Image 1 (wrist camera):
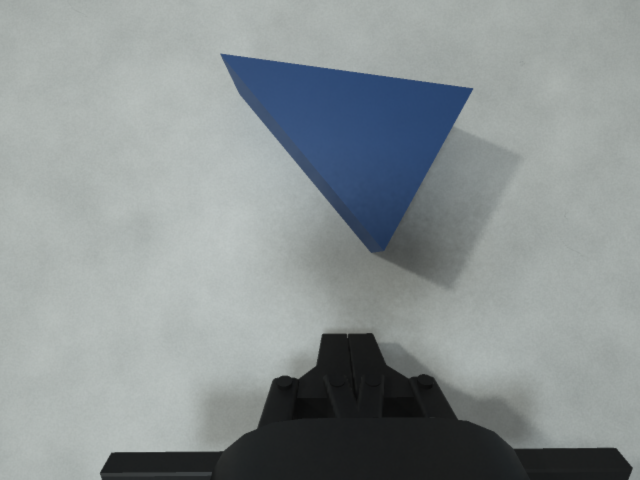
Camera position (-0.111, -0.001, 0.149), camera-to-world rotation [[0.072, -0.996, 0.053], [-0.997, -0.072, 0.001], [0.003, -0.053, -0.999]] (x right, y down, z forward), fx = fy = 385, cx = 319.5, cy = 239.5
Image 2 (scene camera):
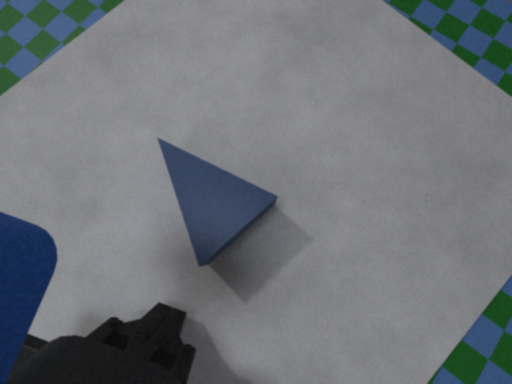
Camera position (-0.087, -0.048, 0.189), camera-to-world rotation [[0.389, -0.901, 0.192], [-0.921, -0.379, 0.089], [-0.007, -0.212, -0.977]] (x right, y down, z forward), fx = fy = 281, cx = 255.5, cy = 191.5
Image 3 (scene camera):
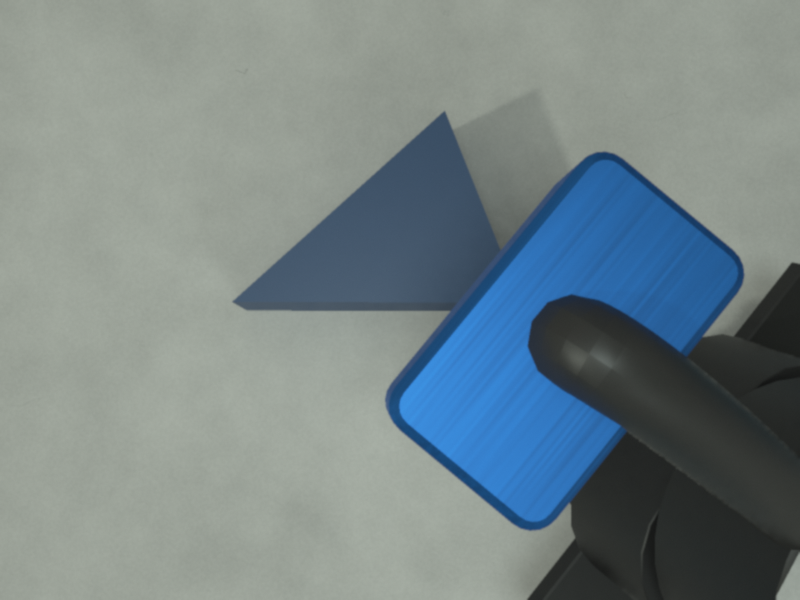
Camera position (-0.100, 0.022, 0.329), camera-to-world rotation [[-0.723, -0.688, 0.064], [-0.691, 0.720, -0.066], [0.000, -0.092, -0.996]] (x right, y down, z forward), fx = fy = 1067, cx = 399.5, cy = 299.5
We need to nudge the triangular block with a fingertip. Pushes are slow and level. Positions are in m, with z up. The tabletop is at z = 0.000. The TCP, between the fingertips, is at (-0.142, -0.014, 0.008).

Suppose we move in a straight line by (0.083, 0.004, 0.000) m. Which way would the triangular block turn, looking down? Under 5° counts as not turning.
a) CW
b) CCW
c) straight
b

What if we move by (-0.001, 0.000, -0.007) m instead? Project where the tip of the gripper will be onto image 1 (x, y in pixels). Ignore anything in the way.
(345, 347)

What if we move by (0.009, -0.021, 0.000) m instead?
(407, 330)

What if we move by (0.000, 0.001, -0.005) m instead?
(344, 346)

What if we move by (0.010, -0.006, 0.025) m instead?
(377, 335)
